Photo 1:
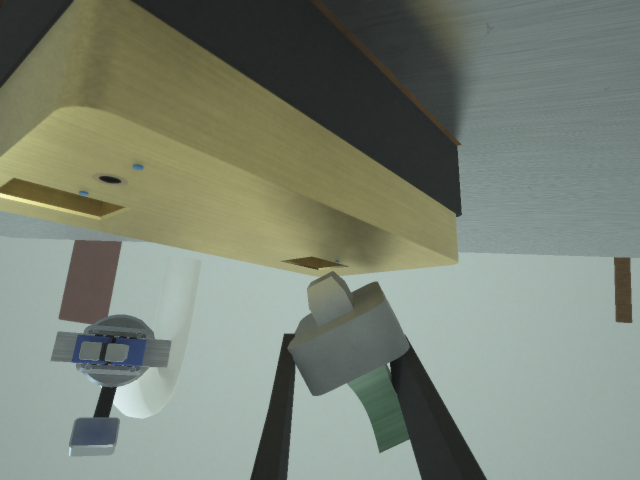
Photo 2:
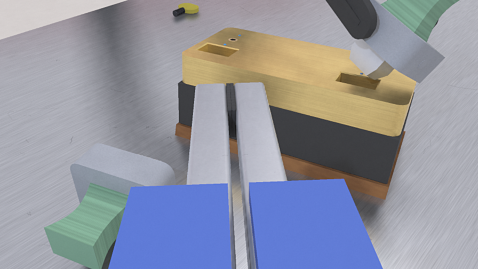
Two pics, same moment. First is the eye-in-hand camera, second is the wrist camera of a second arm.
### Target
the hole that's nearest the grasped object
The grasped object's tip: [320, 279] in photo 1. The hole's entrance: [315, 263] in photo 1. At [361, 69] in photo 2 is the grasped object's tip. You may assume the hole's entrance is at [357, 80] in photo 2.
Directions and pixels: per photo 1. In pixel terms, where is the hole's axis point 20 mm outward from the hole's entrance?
[314, 309]

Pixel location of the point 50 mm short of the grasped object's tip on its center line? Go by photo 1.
[373, 379]

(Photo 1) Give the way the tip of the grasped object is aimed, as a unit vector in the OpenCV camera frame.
[-0.47, -0.88, -0.01]

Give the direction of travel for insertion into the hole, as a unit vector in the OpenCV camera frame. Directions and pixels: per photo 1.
[0.02, -0.97, 0.24]

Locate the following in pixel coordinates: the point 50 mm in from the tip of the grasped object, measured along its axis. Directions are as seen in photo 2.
[420, 4]

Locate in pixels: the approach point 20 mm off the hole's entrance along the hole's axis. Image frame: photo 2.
[363, 50]

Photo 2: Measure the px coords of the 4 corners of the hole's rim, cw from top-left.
[341, 71], [379, 79], [375, 89], [334, 80]

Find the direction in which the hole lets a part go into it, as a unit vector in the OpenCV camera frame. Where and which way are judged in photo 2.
[-0.05, 0.86, 0.51]

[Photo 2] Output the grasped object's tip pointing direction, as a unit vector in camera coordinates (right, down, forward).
[-0.58, 0.70, 0.41]

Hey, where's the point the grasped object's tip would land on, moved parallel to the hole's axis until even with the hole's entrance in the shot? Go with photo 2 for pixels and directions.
[359, 79]

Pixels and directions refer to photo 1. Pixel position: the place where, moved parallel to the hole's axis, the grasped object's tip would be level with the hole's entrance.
[320, 263]

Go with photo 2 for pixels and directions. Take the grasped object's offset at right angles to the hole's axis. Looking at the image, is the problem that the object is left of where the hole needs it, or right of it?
It's right of it.

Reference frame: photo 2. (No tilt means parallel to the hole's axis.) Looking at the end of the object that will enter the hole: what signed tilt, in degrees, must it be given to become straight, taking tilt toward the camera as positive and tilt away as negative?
-11°

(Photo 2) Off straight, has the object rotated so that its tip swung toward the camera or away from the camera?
Toward the camera

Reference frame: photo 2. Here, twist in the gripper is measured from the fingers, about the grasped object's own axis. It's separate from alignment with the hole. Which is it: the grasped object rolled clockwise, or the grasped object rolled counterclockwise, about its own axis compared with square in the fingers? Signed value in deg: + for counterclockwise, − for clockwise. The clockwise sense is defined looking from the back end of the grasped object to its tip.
6

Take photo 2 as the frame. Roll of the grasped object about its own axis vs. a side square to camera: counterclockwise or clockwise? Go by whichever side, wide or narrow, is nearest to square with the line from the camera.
clockwise

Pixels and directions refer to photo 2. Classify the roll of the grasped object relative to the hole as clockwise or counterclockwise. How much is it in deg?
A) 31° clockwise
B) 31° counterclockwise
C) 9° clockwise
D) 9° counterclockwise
A

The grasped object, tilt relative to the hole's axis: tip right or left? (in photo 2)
left

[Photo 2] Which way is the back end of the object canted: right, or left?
It's canted right.

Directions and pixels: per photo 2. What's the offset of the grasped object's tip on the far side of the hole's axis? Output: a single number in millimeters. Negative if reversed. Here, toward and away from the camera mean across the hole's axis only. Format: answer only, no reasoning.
2.2

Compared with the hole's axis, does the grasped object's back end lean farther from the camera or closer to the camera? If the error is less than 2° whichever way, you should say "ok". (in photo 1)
farther

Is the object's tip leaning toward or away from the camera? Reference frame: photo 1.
It's leaning toward the camera.
